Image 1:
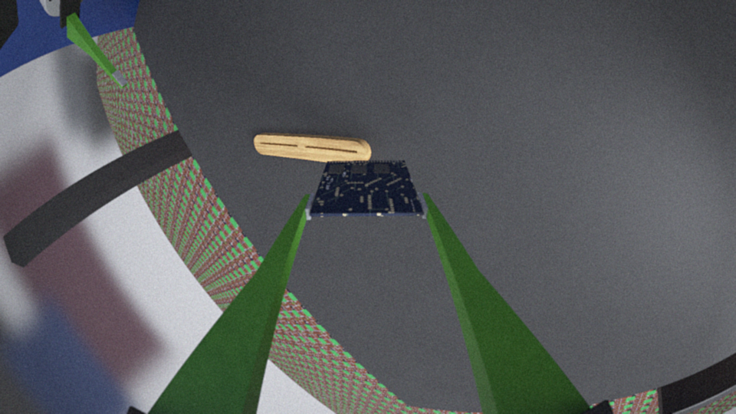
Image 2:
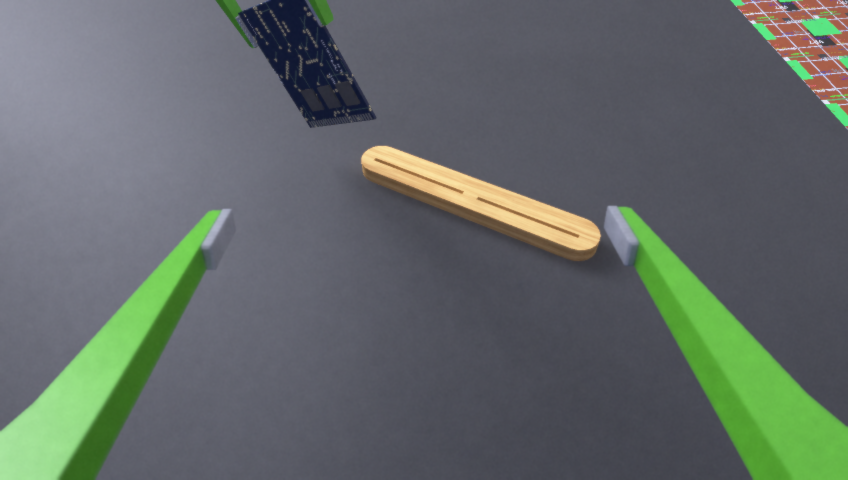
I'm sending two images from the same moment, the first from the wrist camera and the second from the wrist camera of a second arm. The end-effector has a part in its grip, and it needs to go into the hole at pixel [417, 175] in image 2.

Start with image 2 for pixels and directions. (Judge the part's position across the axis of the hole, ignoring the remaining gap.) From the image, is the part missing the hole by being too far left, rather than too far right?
Yes
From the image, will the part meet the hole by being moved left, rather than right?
No
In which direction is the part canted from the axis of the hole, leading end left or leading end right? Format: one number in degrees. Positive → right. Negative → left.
22
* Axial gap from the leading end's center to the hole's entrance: 18 mm
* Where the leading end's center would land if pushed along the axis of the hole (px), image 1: (377,152)
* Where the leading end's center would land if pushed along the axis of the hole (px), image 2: (346,150)
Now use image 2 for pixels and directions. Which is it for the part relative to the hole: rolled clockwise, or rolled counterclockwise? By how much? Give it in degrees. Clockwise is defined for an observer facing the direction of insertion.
Clockwise, 3 degrees
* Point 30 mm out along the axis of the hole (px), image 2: (415,129)
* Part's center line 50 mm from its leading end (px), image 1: (366,196)
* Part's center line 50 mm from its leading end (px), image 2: (288,34)
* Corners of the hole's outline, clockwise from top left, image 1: (304,145), (356,150), (357,153), (304,147)
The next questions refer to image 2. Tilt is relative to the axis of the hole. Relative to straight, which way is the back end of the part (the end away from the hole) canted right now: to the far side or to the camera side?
Far side
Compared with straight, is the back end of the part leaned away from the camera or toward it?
Away from the camera
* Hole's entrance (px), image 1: (328,148)
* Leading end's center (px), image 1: (365,161)
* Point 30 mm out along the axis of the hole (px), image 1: (305,162)
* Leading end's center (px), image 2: (341,123)
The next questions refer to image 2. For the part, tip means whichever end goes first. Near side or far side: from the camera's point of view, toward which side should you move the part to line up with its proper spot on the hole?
Near side
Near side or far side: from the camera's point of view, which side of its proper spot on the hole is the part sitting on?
Far side
